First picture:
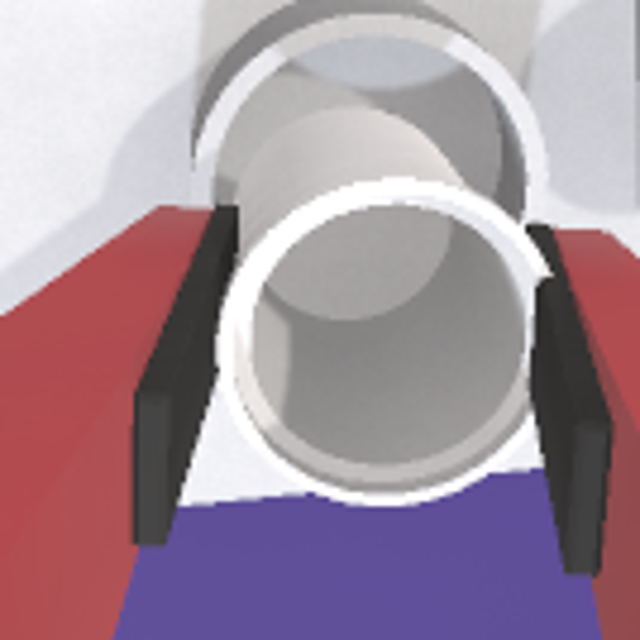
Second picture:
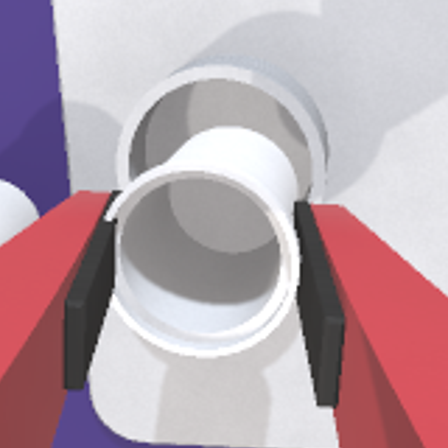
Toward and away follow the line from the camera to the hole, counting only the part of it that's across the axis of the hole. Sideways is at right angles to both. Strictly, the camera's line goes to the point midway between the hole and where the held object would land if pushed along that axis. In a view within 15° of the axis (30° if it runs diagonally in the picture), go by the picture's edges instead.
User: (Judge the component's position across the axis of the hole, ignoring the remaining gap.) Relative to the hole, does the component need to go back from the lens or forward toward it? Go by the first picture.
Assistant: Back from the lens, 1.9 mm.

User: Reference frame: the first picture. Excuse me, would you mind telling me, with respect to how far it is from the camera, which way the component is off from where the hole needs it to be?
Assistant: Too near the camera

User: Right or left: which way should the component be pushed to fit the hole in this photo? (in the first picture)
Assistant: It should be pushed to the right.

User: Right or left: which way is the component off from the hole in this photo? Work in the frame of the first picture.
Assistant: It's off to the left.

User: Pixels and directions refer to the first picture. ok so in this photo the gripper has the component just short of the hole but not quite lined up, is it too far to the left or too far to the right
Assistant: too far to the left
